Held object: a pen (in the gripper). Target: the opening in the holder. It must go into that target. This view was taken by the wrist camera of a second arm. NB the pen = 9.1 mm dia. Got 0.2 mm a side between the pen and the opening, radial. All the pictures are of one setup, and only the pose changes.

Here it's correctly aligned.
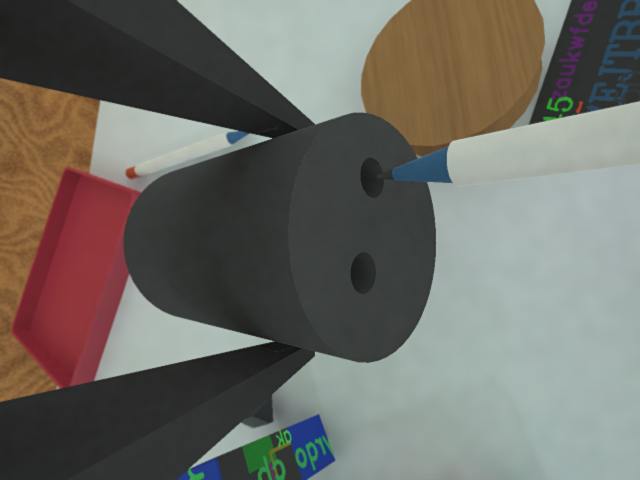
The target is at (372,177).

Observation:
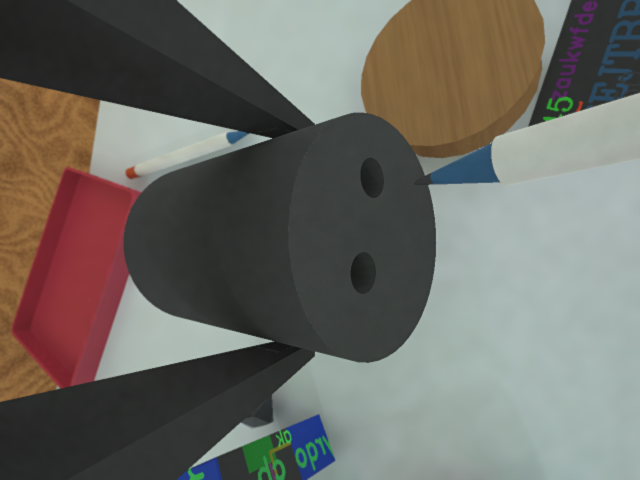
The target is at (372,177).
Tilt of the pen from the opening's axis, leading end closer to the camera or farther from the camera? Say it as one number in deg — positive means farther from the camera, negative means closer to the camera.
4.9
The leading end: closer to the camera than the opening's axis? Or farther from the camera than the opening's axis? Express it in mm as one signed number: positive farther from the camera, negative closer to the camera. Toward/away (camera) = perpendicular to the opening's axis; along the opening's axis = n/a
1
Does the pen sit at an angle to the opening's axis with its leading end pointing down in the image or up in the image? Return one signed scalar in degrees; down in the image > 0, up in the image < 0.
5.2

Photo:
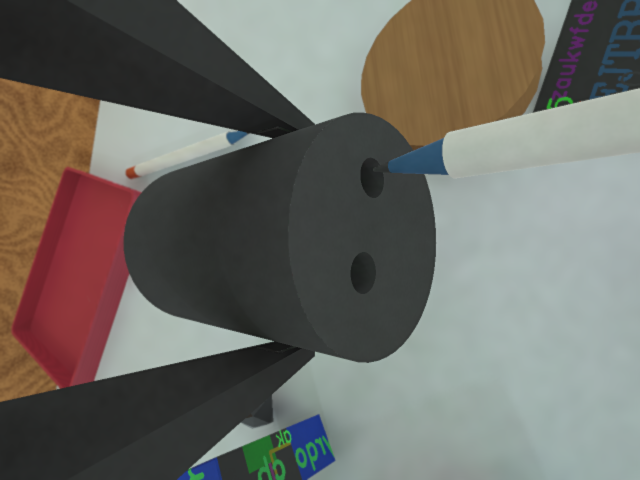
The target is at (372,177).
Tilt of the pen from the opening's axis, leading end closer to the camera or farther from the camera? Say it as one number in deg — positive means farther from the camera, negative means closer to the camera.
0.0
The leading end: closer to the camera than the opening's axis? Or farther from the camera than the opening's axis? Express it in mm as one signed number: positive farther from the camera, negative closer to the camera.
-1
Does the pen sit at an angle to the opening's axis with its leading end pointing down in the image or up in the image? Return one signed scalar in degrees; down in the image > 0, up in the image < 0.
0.0

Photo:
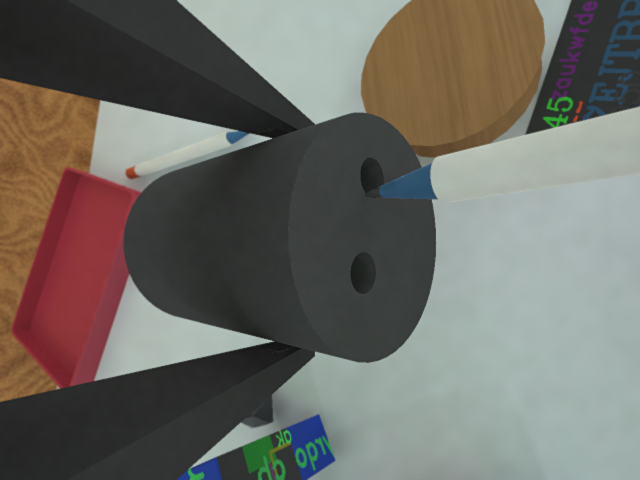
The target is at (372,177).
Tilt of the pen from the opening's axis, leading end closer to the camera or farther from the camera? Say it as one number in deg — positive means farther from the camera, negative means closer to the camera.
1.8
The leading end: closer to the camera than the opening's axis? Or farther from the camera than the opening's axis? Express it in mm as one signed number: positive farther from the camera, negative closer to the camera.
-4
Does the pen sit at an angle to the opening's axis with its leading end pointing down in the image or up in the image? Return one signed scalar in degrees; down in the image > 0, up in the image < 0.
3.0

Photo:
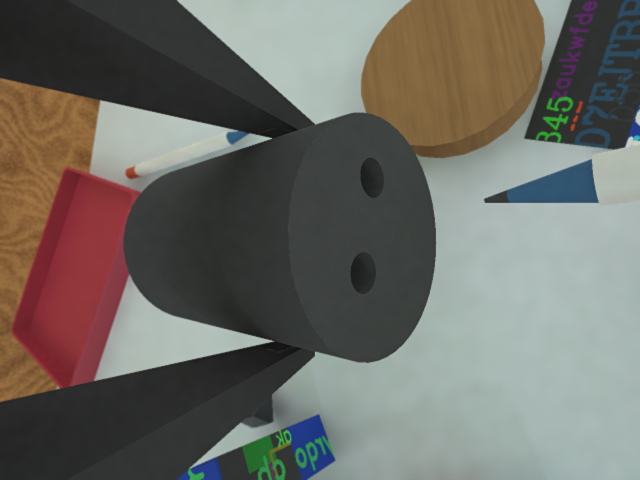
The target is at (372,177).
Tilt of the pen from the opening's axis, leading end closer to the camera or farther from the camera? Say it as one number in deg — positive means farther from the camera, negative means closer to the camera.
-1.5
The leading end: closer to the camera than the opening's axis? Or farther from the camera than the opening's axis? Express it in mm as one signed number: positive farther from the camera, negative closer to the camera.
5
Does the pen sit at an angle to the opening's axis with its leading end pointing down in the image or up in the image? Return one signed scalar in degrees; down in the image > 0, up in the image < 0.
4.9

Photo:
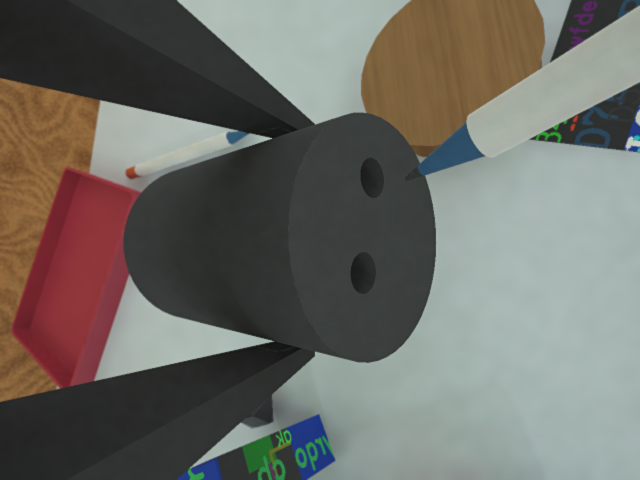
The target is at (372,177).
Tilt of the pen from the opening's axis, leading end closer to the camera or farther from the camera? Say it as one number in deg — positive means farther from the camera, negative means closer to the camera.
5.5
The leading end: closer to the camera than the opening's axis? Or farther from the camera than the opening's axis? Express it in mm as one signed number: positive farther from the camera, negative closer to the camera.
1
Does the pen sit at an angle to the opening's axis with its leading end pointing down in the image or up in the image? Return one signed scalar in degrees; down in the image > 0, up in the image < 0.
18.1

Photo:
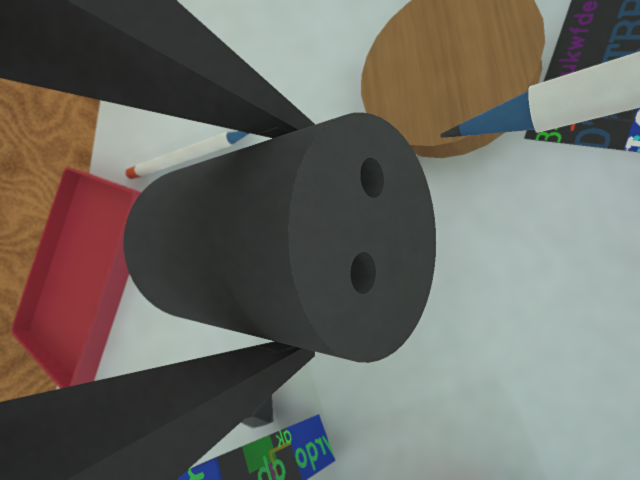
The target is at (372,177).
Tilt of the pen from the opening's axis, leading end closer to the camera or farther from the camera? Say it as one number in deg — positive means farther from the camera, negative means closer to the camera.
-5.0
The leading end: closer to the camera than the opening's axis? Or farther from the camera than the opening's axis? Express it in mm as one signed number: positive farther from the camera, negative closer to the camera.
11
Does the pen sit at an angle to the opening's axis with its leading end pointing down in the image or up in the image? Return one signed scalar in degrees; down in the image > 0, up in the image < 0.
3.1

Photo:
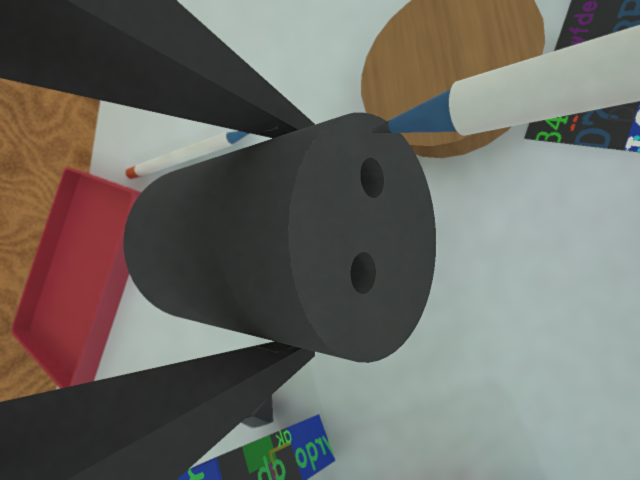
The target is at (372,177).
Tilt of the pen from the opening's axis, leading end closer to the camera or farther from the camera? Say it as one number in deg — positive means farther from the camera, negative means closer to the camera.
2.5
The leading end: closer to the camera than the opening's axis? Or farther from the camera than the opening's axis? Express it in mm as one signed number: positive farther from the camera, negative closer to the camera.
-6
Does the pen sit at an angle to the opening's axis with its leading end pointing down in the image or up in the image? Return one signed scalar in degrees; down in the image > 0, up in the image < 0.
-1.0
